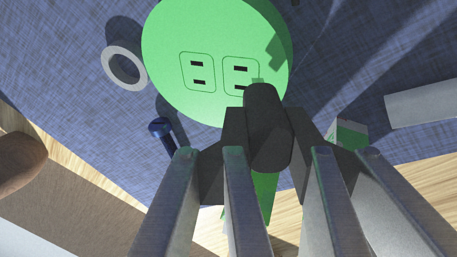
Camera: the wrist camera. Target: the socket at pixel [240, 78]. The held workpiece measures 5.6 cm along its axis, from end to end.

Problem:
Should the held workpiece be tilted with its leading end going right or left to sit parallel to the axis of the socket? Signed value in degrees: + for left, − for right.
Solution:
-12.4
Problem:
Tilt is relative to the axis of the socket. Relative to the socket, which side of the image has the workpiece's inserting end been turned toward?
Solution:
Left
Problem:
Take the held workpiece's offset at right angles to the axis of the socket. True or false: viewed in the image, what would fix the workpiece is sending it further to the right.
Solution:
False
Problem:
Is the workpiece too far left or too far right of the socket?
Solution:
right
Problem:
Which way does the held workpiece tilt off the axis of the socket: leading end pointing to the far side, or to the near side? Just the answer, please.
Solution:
far side
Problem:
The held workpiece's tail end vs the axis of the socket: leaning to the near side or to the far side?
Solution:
near side
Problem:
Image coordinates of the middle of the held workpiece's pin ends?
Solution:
(256, 89)
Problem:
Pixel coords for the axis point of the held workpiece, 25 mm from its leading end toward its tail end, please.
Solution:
(261, 111)
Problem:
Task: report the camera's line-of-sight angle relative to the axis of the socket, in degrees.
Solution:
35.6
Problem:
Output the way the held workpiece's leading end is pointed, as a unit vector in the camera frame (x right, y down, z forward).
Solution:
[0.00, -0.53, 0.85]
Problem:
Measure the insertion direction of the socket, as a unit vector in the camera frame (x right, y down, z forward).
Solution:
[0.29, -0.66, 0.69]
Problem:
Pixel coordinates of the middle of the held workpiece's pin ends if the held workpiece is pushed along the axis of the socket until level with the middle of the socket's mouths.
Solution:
(259, 82)
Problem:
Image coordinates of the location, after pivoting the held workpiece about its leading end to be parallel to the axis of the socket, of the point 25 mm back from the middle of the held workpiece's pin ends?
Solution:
(245, 118)
